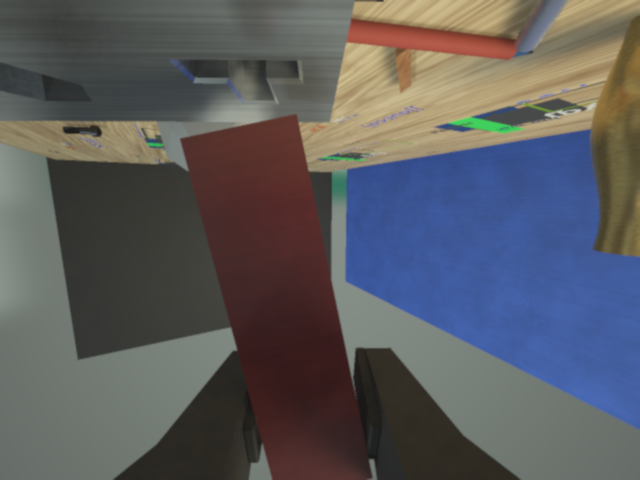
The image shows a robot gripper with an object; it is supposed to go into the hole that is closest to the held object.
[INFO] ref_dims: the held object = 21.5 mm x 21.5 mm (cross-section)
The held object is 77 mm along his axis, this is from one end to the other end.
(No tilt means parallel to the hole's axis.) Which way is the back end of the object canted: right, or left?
It's canted right.

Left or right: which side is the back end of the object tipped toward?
Right

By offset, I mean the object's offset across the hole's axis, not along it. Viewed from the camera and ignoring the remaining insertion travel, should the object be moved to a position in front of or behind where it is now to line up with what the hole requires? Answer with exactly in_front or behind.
behind

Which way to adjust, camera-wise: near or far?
Far.

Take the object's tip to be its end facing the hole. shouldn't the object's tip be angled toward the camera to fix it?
yes
